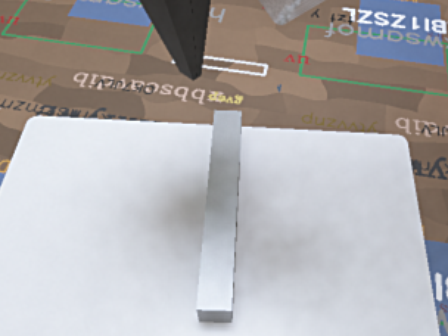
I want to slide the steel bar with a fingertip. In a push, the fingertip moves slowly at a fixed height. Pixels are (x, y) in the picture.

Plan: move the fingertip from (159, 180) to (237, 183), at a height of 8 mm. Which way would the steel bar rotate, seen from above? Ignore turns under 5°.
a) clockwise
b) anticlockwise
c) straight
a
